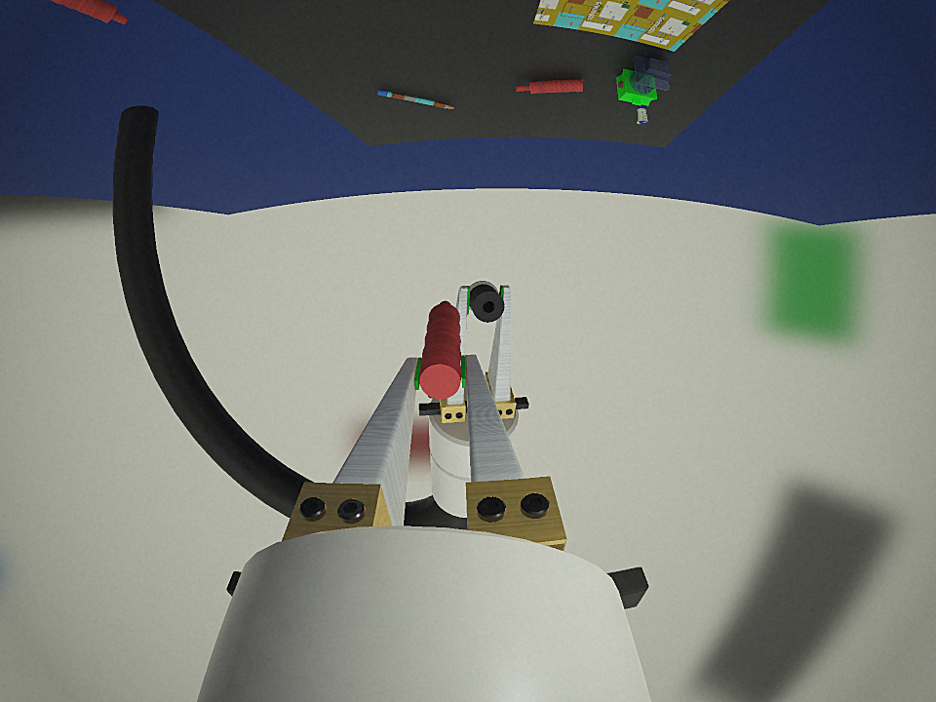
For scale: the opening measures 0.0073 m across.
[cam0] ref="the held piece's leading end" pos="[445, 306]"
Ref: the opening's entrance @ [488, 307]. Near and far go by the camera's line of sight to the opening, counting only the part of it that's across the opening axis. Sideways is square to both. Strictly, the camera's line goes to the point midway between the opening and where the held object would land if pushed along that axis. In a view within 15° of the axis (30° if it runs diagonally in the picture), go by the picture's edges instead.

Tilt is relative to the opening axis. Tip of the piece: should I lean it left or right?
Left.

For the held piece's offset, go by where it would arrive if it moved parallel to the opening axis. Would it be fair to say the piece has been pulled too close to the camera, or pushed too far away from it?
pulled

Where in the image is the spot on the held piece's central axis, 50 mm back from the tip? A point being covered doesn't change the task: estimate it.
[442, 345]

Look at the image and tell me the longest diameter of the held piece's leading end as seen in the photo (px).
13 px

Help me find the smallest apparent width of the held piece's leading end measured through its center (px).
12 px

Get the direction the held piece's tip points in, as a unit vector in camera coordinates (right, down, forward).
[-0.03, -0.44, 0.90]

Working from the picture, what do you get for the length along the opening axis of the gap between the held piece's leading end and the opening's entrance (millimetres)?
10.1 mm

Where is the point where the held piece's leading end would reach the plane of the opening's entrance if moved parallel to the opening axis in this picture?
[443, 301]

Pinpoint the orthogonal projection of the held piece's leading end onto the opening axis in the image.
[492, 312]

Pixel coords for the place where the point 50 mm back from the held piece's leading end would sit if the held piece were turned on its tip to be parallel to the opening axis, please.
[455, 338]
